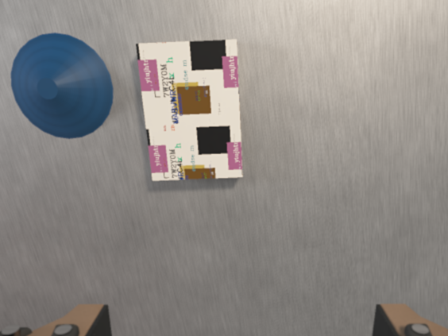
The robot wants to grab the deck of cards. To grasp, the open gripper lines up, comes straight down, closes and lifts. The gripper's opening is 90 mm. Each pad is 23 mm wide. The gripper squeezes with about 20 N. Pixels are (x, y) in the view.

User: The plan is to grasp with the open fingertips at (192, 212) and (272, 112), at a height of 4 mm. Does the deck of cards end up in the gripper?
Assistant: No
